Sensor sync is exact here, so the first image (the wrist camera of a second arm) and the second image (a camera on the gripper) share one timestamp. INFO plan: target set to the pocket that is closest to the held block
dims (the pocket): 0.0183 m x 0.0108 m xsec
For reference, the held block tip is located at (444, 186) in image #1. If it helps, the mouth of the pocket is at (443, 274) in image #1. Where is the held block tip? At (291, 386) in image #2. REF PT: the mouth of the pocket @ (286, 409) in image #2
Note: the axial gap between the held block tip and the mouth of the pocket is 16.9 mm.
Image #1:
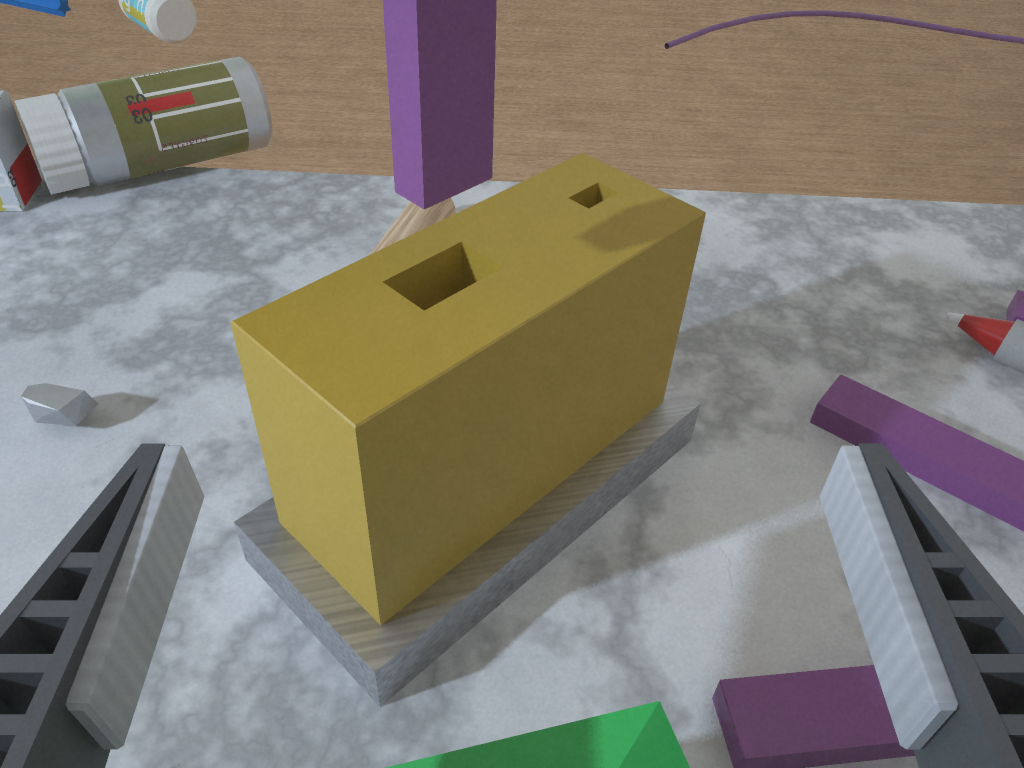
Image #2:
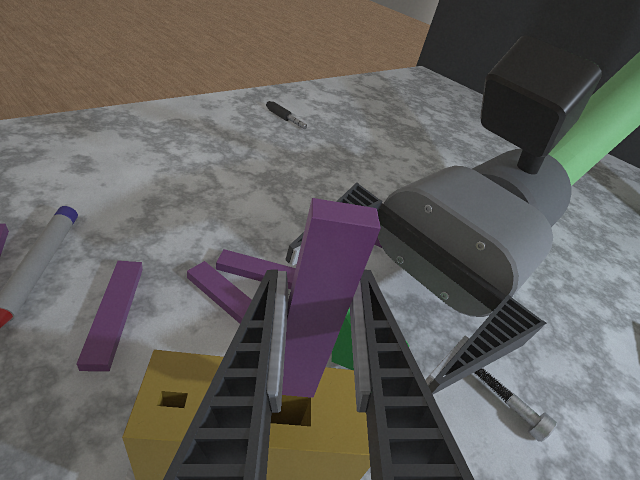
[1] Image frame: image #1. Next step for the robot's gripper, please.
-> It's lined up and straight, so slide it straight in.
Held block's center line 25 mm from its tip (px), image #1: (441, 24)
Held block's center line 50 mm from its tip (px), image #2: (322, 287)
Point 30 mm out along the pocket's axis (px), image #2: (300, 365)
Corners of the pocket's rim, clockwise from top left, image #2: (262, 392), (311, 397), (310, 426), (259, 422)
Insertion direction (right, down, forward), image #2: [-0.20, 0.74, 0.65]
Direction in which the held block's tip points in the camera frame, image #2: [-0.20, 0.73, 0.65]
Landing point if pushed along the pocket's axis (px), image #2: (284, 409)
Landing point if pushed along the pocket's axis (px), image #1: (446, 273)
